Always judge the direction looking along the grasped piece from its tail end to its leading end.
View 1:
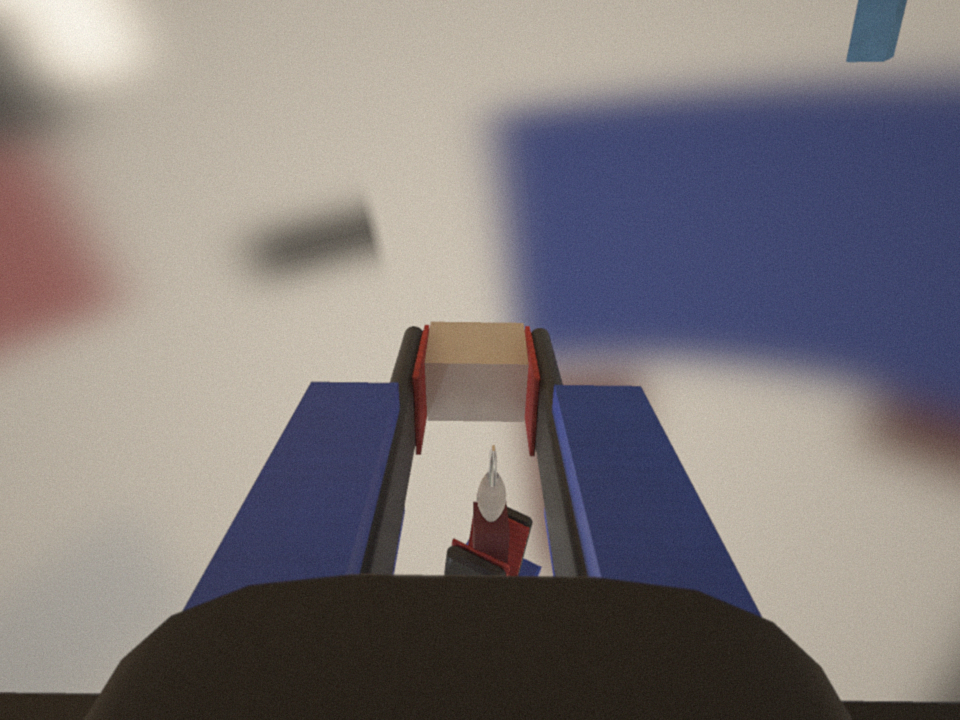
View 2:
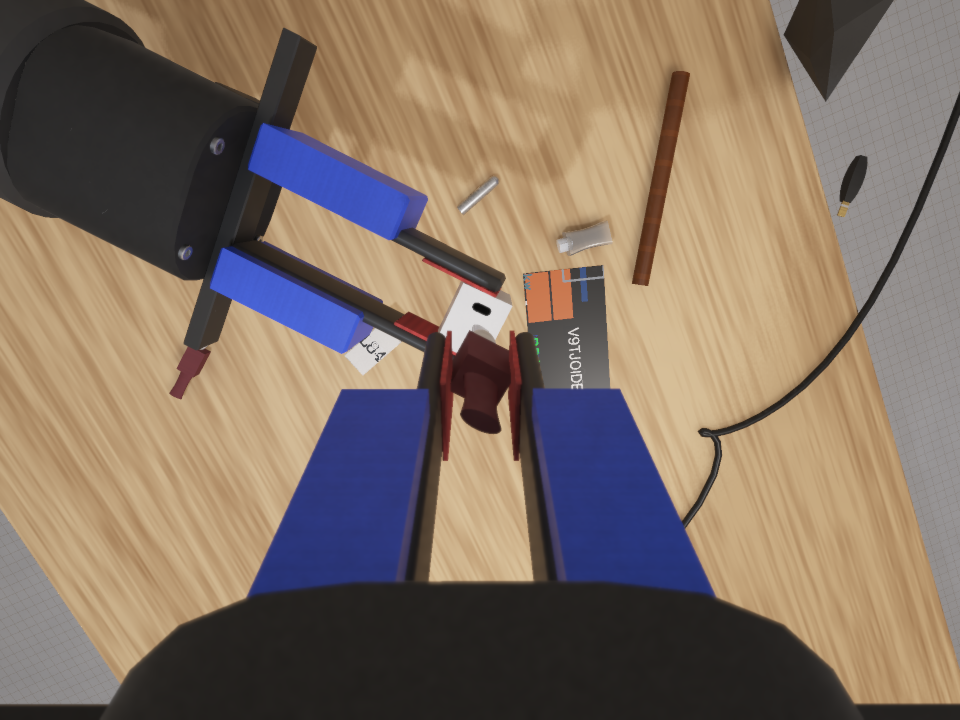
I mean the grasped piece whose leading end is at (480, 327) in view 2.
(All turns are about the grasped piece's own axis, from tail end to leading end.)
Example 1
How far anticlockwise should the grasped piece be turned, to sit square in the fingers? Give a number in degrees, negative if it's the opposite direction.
28

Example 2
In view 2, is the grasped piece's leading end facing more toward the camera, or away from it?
away
